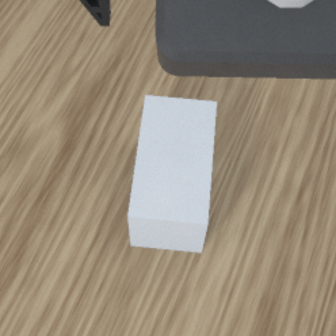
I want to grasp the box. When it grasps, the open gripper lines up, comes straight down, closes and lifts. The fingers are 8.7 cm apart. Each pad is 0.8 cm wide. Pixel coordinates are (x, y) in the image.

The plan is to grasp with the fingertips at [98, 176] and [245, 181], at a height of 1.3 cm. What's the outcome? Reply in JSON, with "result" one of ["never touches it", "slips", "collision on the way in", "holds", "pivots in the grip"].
{"result": "holds"}
